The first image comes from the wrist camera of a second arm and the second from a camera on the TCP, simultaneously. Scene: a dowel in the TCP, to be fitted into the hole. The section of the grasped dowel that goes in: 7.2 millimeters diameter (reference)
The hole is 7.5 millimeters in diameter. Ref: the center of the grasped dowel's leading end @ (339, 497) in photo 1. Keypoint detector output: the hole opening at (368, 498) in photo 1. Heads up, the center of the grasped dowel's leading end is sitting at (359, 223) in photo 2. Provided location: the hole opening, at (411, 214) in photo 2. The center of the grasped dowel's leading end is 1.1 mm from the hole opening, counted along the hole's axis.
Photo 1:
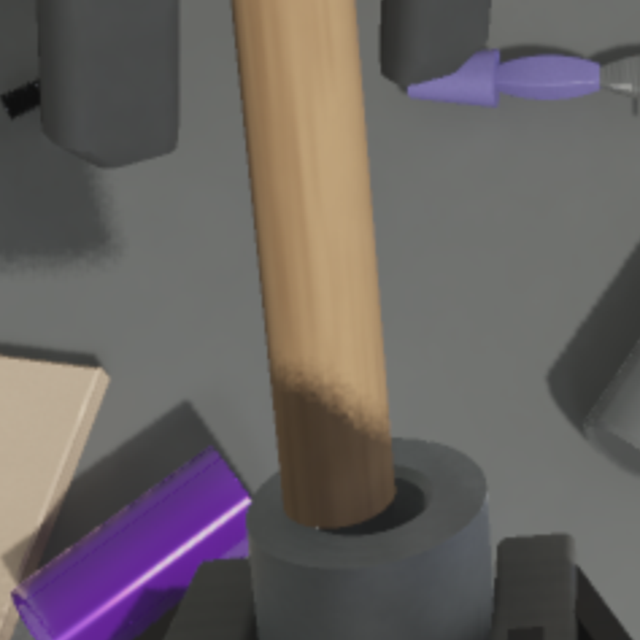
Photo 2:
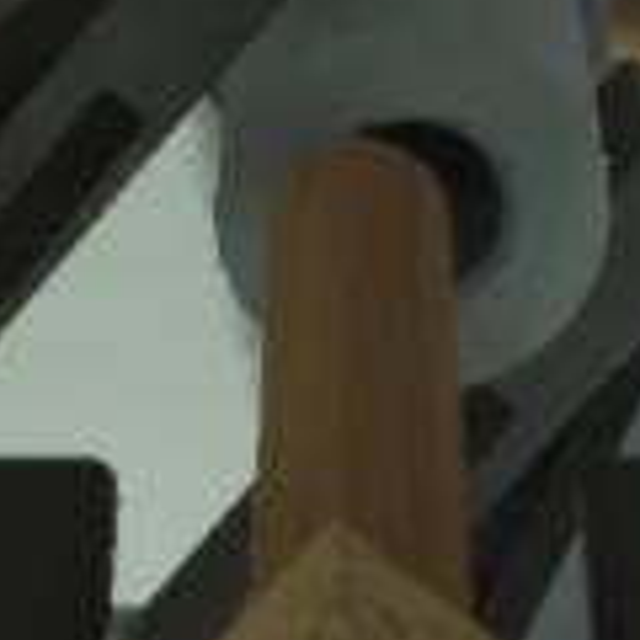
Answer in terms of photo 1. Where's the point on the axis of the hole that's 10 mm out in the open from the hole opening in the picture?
(356, 363)
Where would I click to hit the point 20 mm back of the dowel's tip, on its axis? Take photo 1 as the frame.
(313, 214)
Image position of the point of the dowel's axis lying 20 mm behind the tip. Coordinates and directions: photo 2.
(360, 441)
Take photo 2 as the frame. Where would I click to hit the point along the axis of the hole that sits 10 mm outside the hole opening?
(415, 314)
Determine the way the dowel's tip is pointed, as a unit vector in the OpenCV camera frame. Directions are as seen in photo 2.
[0.00, -0.42, 0.91]
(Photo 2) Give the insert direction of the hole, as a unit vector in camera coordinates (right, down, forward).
[0.00, -0.42, 0.91]
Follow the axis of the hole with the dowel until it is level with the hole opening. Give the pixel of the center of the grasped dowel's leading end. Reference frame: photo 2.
(359, 213)
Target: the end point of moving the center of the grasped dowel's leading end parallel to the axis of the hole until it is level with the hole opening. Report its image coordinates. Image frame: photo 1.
(341, 511)
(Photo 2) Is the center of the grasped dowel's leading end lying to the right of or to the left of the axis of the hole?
Left
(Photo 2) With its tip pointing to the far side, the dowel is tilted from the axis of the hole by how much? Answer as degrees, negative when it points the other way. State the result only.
0
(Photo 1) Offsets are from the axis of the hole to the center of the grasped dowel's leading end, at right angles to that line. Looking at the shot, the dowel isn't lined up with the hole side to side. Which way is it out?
Left
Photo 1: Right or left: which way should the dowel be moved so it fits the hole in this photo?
right
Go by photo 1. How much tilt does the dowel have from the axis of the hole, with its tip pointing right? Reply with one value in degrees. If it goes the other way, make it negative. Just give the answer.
0
